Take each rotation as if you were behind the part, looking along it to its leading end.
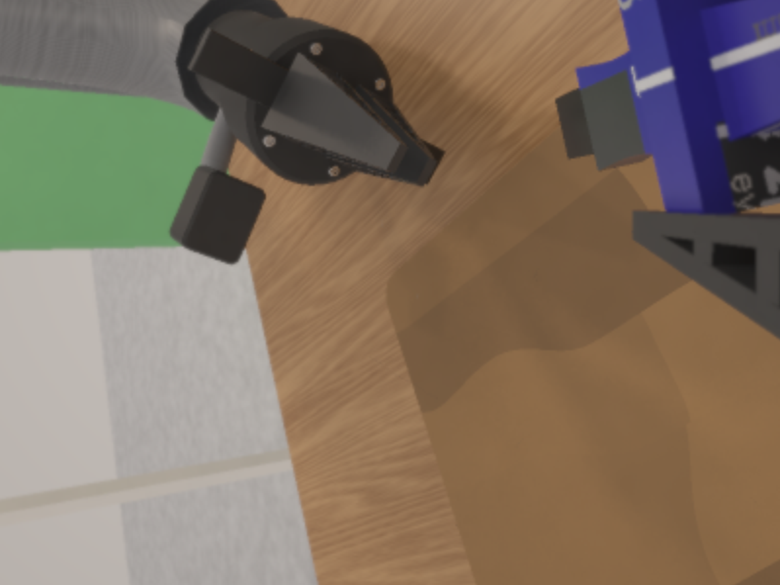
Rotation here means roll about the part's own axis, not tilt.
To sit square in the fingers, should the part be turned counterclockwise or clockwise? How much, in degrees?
12° clockwise
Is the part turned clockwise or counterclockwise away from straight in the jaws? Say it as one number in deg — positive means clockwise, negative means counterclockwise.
-12
